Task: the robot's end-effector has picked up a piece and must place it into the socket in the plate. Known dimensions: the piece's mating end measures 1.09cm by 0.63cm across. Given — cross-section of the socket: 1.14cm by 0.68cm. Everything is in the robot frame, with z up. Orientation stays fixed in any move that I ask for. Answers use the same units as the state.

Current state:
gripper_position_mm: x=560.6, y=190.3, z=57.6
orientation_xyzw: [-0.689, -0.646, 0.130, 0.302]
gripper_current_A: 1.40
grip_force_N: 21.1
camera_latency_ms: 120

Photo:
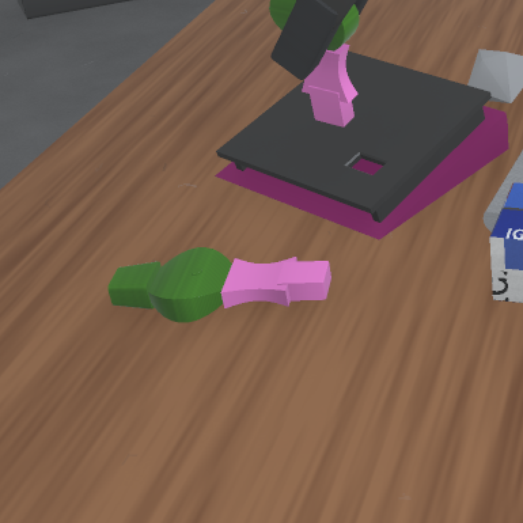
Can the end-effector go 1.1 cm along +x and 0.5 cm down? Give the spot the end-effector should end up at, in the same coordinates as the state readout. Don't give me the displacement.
x=571.6, y=190.3, z=52.6
